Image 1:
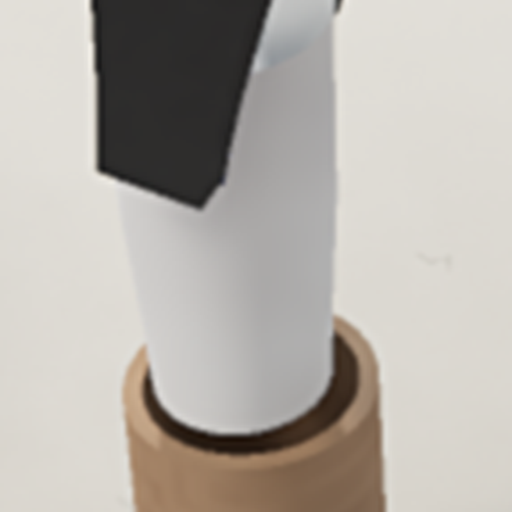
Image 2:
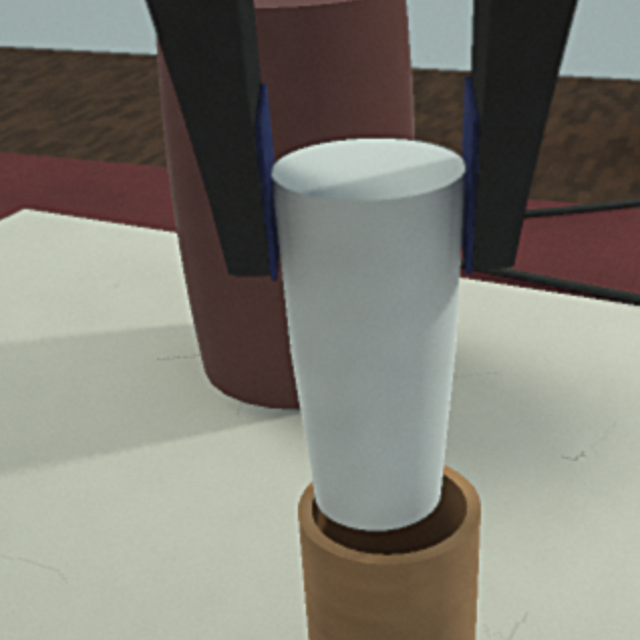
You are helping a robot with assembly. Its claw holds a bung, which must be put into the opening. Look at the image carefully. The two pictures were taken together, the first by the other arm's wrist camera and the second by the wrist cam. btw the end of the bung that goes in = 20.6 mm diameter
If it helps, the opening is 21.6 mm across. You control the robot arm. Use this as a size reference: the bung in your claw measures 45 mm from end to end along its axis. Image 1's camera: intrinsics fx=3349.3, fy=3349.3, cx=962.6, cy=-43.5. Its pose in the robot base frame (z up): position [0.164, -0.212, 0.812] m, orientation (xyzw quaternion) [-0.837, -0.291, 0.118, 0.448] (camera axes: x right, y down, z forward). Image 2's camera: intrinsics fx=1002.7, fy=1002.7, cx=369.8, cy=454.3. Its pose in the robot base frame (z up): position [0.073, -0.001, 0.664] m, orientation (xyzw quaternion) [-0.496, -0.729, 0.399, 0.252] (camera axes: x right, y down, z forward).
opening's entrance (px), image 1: (251, 381)
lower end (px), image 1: (242, 373)
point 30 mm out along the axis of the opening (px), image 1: (233, 145)
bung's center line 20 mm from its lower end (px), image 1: (230, 217)
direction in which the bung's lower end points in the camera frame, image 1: [-0.06, 0.82, 0.57]
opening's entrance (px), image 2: (389, 505)
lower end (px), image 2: (377, 491)
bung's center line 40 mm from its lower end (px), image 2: (369, 209)
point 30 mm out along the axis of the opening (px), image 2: (385, 307)
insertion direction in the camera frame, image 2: [0.03, 0.83, 0.55]
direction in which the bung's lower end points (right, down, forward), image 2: [0.03, 0.83, 0.55]
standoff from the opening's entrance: 2 mm
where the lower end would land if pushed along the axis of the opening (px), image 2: (378, 505)
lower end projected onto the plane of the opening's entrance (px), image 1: (244, 390)
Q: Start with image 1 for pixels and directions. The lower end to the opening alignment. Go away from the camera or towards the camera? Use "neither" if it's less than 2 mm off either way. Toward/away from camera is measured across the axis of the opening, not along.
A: neither
